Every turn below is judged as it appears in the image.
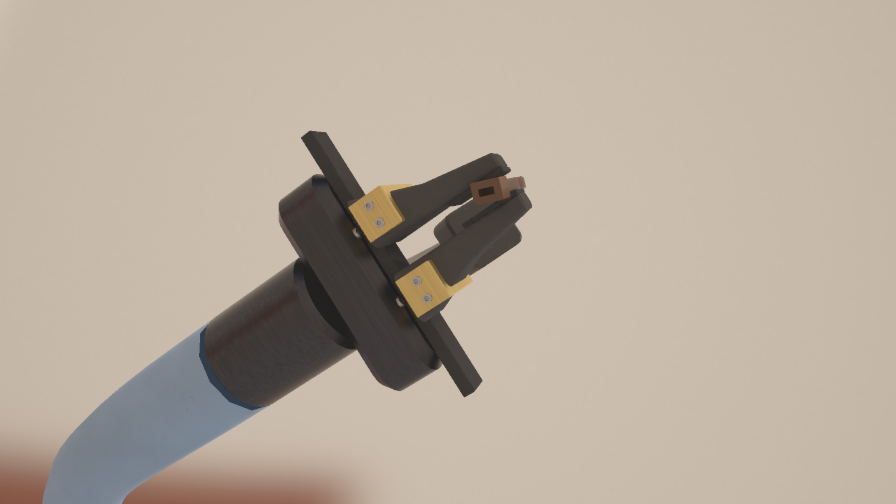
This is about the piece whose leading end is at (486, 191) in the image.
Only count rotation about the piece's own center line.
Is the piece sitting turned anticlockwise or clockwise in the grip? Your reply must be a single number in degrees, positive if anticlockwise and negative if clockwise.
-21
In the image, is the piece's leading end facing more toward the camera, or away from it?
toward
